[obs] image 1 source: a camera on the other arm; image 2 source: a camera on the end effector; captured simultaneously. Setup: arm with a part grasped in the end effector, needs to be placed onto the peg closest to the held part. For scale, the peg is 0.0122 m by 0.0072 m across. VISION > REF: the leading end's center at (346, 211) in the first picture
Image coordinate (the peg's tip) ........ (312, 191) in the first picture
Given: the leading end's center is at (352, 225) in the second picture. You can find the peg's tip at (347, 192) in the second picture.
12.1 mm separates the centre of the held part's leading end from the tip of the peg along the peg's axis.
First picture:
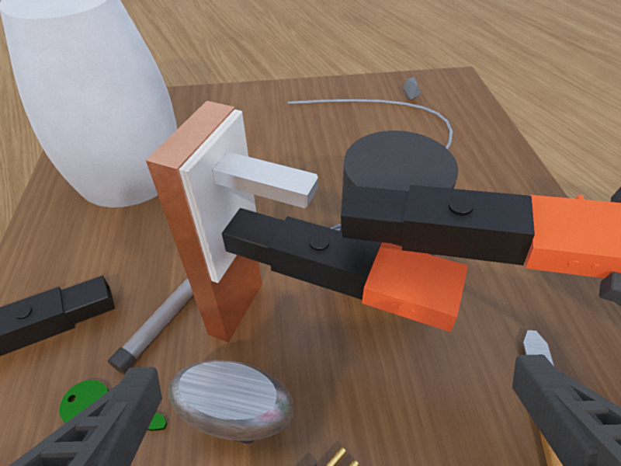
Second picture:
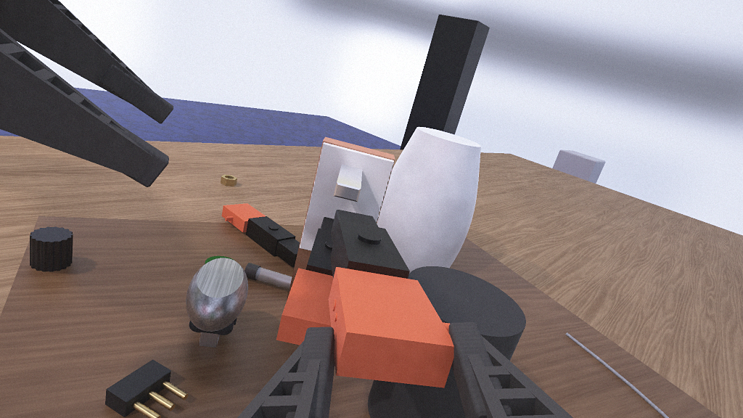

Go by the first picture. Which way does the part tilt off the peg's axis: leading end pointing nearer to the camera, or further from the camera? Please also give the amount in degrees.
nearer, 0.8 deg
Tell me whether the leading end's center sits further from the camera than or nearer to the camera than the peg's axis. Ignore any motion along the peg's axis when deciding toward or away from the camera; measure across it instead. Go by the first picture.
further
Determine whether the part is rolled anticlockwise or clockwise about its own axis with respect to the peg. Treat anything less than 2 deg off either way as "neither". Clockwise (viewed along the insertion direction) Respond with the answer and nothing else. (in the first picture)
neither
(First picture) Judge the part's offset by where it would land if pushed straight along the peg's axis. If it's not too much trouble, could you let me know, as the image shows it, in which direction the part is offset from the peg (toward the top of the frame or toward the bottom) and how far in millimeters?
Toward the bottom of the frame, 4 mm
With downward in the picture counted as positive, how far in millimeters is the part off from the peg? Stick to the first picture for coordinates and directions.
+4 mm
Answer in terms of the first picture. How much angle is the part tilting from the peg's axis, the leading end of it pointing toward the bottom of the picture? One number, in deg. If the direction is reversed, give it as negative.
+8.9
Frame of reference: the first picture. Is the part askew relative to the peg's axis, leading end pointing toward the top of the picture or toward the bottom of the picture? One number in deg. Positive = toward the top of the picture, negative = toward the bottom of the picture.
-8.9
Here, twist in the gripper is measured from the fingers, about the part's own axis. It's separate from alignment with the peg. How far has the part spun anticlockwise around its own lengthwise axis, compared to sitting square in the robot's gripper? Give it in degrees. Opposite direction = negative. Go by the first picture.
-15.7
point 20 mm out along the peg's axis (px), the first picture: (362, 205)
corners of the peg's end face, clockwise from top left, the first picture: (317, 177), (317, 188), (307, 206), (307, 195)
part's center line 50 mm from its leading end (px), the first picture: (476, 225)
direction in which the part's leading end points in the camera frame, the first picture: [-0.96, -0.12, 0.25]
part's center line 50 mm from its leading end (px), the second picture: (366, 267)
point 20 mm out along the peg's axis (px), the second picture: (344, 205)
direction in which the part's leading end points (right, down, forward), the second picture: [-0.14, -0.26, 0.95]
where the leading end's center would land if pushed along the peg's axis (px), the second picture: (353, 216)
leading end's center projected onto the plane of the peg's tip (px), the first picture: (318, 203)
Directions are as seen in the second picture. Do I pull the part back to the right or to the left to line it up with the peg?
left
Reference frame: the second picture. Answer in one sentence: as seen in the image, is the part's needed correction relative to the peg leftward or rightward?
Its needed correction is leftward.
